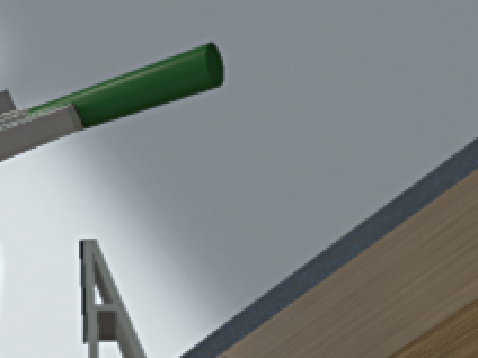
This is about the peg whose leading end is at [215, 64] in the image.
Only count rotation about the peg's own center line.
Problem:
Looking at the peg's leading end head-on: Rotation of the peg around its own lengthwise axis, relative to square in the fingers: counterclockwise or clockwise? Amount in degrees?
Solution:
27° clockwise

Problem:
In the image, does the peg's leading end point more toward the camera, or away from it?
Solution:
Toward

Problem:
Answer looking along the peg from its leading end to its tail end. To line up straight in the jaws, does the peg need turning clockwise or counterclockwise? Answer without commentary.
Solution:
Counterclockwise

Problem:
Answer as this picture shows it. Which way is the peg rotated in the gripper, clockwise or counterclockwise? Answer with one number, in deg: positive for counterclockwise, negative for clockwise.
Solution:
-27

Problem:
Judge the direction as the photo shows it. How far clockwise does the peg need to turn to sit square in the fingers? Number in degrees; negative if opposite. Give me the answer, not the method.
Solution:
-27
